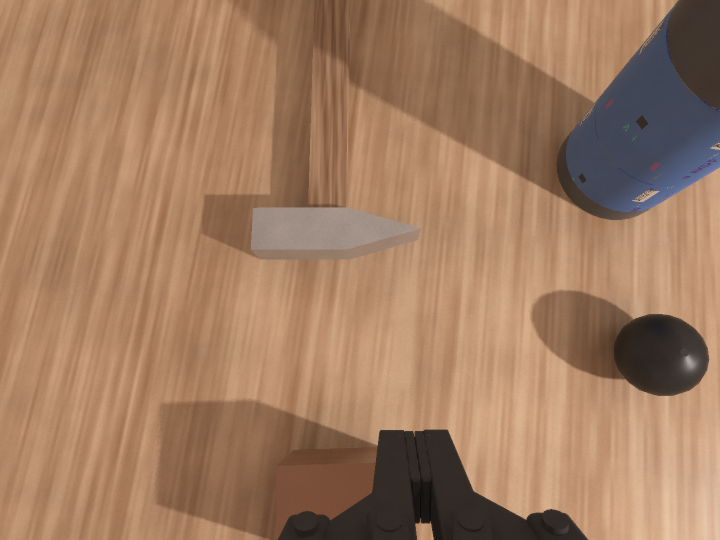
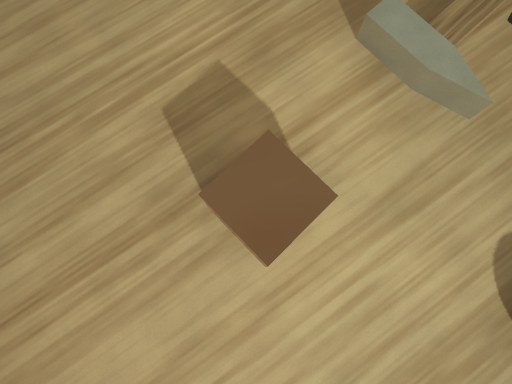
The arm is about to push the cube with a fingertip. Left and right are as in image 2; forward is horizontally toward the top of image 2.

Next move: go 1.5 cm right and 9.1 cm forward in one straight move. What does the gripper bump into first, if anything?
Nothing
